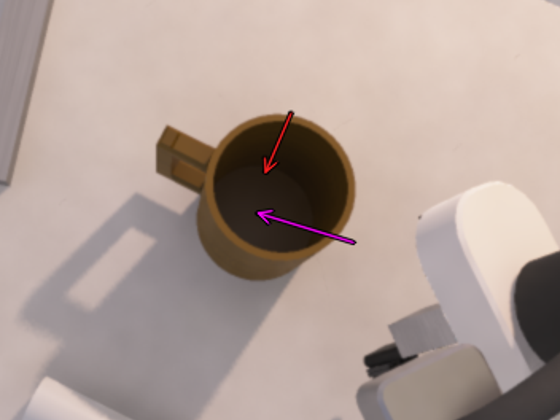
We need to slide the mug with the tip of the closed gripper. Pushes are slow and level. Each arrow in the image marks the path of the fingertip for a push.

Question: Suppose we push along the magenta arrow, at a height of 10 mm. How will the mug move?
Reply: It slides along with almost no turn.
